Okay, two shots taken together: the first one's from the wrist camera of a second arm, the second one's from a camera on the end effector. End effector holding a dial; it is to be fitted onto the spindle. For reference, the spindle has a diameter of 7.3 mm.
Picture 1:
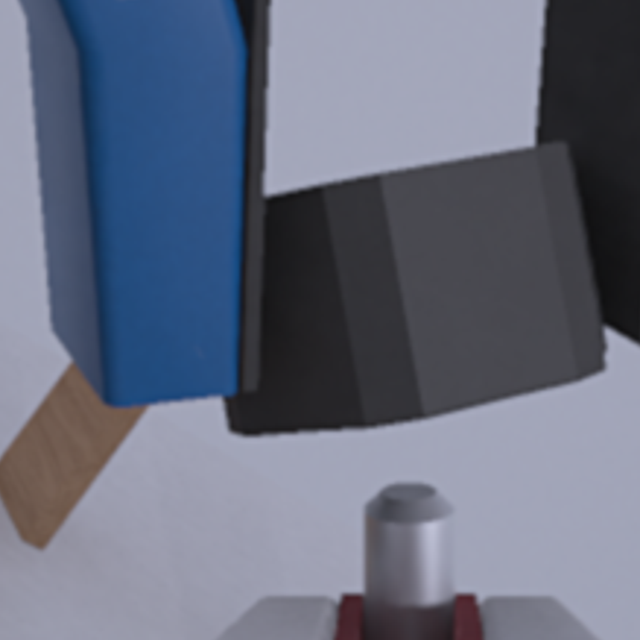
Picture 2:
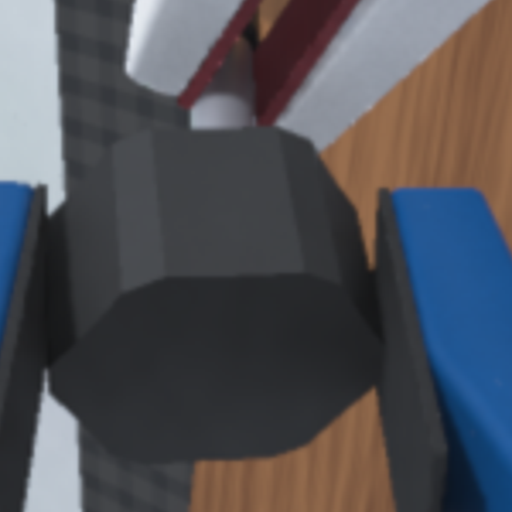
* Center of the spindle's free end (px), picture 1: [408, 491]
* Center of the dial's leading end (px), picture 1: [425, 391]
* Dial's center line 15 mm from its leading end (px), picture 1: [391, 208]
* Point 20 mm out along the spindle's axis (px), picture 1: [408, 241]
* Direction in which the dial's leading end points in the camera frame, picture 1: [0.18, 0.98, -0.03]
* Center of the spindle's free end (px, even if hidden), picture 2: [223, 166]
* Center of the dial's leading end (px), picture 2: [201, 224]
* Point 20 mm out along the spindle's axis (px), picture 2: [225, 298]
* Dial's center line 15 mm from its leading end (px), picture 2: [217, 350]
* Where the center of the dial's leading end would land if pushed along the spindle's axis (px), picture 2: [202, 178]
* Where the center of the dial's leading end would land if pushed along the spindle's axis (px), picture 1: [425, 481]
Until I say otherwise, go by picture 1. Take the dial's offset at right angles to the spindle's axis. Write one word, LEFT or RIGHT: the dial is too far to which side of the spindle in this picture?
RIGHT
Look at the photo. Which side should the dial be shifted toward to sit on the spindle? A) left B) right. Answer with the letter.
A
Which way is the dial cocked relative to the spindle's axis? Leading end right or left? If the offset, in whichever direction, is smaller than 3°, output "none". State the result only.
Right
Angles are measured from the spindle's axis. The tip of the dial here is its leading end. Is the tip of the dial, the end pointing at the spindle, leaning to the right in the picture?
Yes
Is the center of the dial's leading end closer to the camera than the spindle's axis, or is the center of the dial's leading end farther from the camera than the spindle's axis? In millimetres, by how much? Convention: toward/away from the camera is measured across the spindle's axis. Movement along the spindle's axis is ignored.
Farther, 3 mm
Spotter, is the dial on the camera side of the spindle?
No
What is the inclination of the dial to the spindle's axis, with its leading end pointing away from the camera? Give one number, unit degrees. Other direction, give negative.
-7
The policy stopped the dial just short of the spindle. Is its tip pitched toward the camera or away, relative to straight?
Its tip is pitched toward the camera.
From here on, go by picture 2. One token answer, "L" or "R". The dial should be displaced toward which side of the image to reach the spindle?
R
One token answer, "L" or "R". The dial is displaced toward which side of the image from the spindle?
L
